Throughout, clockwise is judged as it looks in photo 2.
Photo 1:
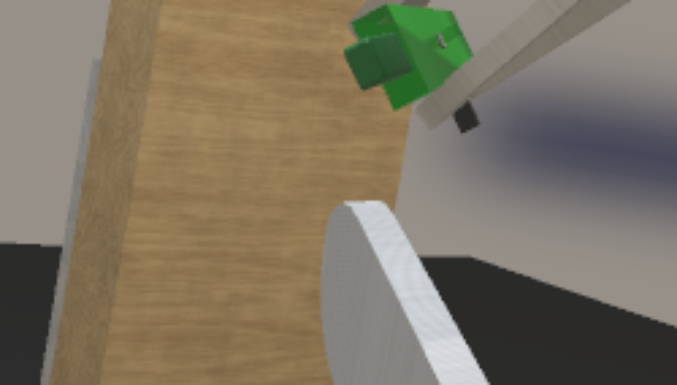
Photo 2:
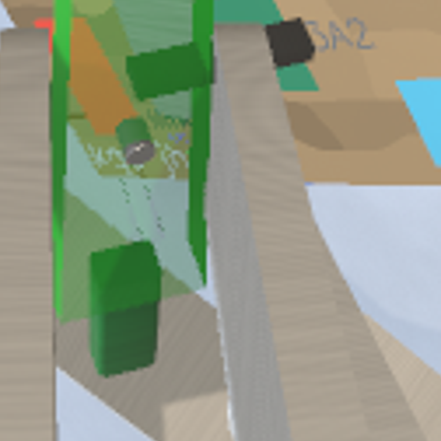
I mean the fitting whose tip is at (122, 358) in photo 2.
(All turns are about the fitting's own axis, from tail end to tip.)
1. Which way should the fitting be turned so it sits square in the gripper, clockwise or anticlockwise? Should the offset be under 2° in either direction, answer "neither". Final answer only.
Clockwise
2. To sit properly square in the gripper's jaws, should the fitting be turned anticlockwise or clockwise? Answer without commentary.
Clockwise
